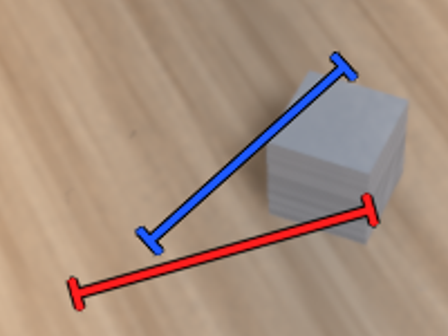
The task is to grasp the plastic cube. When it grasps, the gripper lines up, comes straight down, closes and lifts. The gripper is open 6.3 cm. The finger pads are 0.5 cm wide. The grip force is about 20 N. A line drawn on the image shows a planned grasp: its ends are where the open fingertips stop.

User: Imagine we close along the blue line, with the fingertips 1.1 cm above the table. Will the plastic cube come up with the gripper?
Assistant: No.
